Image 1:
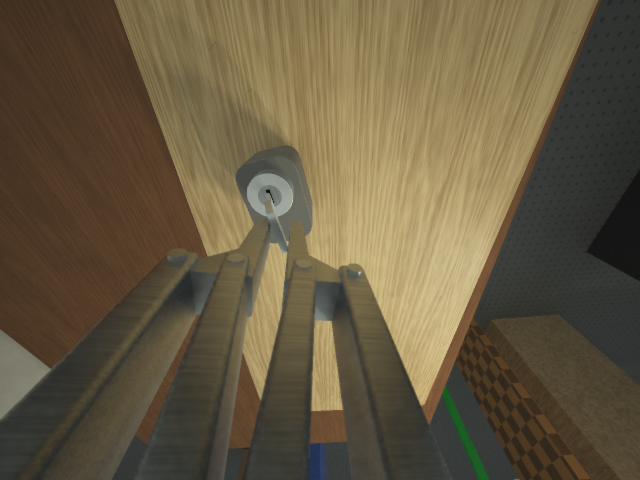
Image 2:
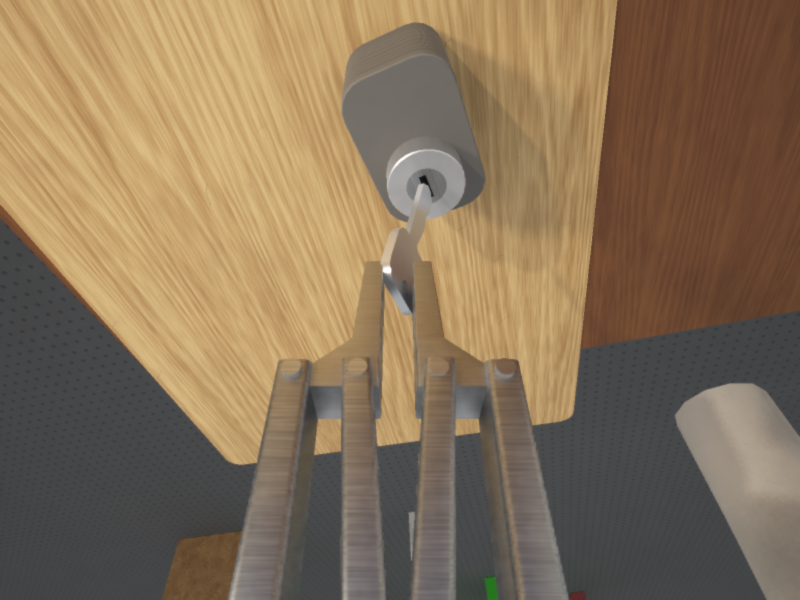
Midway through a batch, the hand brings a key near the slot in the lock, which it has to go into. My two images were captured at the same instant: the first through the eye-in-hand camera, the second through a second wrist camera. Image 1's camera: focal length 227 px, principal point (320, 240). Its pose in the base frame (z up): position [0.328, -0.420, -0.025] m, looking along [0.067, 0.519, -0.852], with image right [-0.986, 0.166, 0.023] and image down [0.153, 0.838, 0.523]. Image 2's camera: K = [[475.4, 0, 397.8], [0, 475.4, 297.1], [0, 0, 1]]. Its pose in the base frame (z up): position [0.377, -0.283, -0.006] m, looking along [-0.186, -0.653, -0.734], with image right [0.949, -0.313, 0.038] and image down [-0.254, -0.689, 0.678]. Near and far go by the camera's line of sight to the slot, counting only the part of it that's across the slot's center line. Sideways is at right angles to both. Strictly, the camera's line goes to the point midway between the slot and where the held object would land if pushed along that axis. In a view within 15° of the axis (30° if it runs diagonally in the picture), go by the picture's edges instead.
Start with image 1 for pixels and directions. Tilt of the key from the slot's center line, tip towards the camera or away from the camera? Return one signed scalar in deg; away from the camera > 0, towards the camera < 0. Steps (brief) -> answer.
Tip at (269, 197)
50 mm back along its center line: (278, 231)
If it were straight, that would be at (250, 238)
The difference has a component of 15.4 px towards the camera
At about 1.92 px/mm, that's 15.4 / 1.92 = 8.0 mm
Its rear end leans asin(8.0 / 50) = 9° that way, so its tip points away from the camera
=> 9
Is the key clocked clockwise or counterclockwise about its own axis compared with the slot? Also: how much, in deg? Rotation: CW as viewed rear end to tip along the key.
counterclockwise, 1°
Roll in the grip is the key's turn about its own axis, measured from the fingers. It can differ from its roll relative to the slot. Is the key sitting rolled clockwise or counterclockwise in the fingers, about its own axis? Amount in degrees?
counterclockwise, 23°
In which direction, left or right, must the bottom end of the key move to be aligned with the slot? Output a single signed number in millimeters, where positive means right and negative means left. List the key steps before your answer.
Tip at (269, 197), slot at (269, 196)
Gap along the axis ≈ 1.9 mm
Pushed straight in, it lands at (270, 196)
Its miss has a component of 0.0 px right
Scale that way ≈ 1.63 px/mm
Offset = 0.0 / 1.63 = 0.0 mm
=> 0.0
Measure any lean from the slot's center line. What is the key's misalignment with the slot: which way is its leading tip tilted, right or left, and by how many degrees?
Left, 11 degrees
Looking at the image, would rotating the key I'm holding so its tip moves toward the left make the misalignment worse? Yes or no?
Yes
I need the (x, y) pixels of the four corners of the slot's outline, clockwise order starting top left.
(265, 190), (269, 189), (274, 203), (270, 203)
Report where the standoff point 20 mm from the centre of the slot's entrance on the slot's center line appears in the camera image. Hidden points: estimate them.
(264, 209)
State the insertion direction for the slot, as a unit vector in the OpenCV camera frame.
[-0.02, -0.52, 0.85]
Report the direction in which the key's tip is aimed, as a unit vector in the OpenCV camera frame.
[-0.26, -0.46, 0.85]
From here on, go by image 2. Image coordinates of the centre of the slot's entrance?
(426, 186)
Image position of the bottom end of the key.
(426, 189)
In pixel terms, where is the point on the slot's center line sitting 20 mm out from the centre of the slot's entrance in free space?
(431, 216)
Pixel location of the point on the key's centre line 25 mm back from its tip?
(415, 232)
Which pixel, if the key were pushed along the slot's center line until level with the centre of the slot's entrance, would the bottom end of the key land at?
(426, 186)
